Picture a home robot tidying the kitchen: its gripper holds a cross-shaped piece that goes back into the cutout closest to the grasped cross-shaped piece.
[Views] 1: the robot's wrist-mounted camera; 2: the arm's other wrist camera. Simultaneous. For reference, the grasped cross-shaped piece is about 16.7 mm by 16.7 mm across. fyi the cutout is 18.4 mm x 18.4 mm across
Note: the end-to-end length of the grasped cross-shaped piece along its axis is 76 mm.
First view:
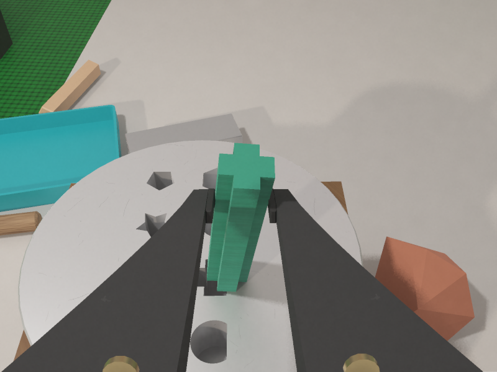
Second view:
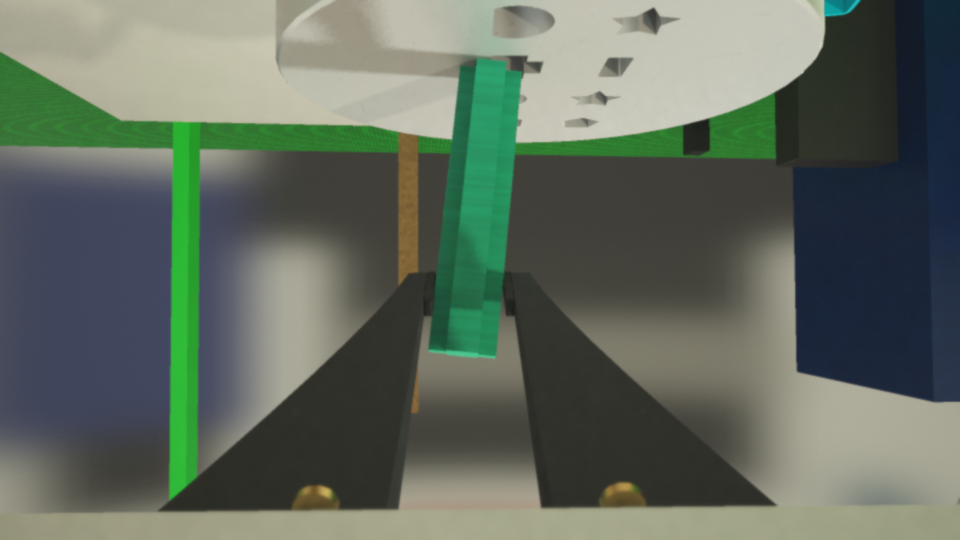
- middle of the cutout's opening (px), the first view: (215, 276)
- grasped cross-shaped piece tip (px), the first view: (226, 272)
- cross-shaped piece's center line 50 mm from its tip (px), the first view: (238, 211)
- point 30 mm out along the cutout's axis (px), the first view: (212, 232)
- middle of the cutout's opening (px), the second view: (508, 67)
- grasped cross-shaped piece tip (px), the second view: (490, 75)
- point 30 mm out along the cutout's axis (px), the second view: (508, 177)
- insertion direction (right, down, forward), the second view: [0.00, -1.00, 0.03]
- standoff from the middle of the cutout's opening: 2.0 mm
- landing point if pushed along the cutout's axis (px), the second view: (490, 68)
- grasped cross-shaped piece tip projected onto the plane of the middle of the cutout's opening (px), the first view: (227, 275)
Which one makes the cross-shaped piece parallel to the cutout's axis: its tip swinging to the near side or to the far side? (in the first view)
near side
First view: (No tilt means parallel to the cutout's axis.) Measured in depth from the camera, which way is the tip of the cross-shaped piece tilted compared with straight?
Away from the camera
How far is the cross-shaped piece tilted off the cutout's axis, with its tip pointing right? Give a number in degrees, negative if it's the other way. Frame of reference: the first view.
-5
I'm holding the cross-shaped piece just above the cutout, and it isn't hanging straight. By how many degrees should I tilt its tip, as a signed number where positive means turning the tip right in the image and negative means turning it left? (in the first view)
5°
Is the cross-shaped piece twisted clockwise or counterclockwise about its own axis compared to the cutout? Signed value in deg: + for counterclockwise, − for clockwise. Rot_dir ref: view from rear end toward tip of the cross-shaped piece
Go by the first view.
0
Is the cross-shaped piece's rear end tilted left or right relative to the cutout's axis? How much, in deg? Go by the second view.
left, 5 degrees
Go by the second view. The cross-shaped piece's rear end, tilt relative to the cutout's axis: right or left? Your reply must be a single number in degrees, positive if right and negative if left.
-5
